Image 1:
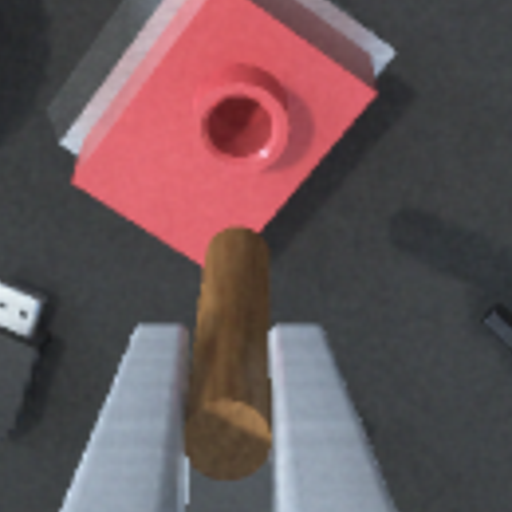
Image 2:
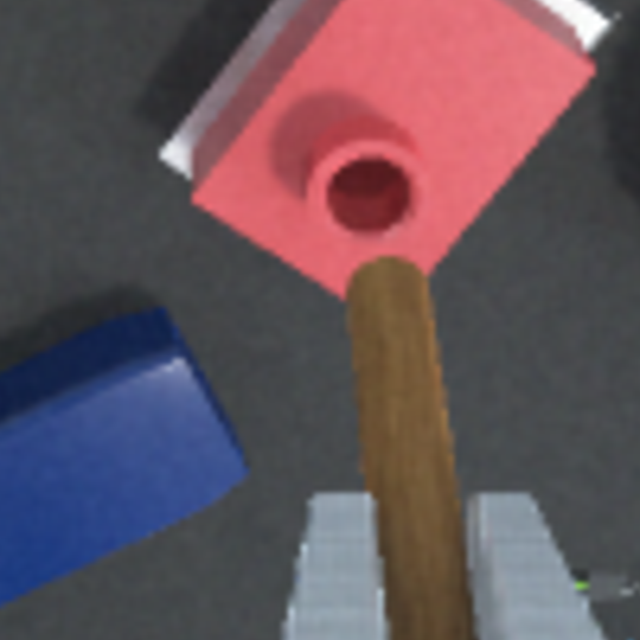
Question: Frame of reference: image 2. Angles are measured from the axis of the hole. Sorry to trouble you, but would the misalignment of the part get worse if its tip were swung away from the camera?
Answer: No

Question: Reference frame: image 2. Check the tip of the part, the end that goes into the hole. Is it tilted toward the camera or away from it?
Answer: Toward the camera

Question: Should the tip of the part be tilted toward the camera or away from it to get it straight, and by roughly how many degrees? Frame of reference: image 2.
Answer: Away from the camera, 11°

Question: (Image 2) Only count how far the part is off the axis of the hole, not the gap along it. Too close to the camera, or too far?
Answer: Too close.

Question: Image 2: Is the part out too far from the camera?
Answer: No

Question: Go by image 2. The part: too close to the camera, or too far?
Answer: Too close

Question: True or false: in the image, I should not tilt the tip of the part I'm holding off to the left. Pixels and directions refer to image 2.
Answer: False
